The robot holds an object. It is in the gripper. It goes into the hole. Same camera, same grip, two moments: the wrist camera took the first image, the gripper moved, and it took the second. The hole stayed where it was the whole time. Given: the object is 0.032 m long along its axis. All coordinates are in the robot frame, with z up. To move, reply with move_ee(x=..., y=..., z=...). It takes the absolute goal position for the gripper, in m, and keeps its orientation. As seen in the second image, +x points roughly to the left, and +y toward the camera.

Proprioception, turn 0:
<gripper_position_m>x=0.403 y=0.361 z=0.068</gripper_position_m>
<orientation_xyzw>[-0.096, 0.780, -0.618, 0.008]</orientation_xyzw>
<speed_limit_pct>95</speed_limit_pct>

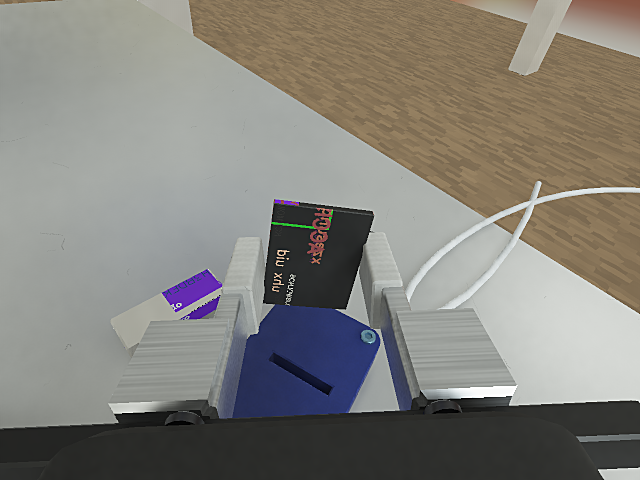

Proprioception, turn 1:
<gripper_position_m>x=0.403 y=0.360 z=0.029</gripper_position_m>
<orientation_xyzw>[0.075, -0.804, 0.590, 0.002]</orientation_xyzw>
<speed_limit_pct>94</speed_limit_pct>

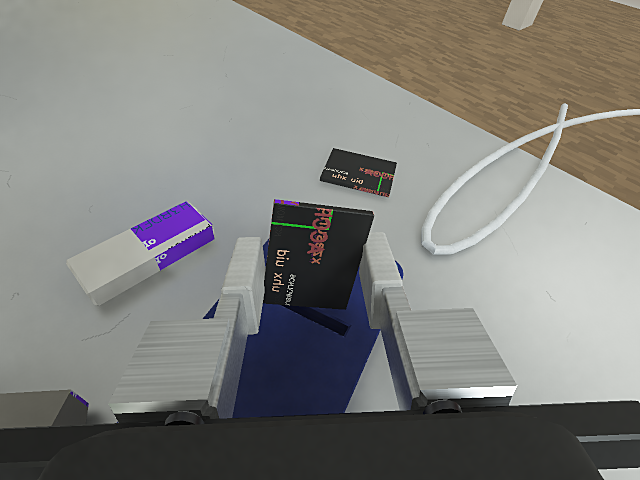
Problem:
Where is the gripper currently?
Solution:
x=0.403 y=0.360 z=0.029

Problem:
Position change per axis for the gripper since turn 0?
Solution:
x=0.000 y=-0.001 z=-0.039

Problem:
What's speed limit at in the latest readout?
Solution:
94%

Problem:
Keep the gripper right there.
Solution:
move_ee(x=0.403, y=0.360, z=0.029)
